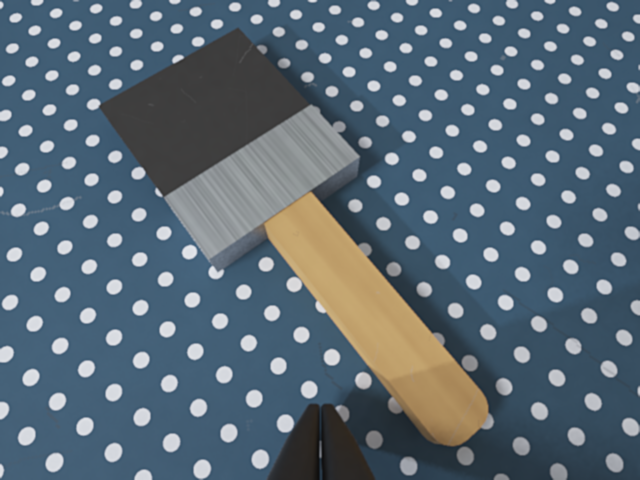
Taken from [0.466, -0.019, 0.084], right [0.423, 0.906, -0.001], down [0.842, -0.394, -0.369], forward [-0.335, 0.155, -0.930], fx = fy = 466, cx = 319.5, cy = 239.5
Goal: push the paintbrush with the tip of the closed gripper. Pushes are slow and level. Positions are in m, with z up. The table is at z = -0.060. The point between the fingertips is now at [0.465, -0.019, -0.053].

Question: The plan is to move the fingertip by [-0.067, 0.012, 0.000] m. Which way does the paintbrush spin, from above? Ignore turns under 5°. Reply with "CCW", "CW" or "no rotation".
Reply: no rotation
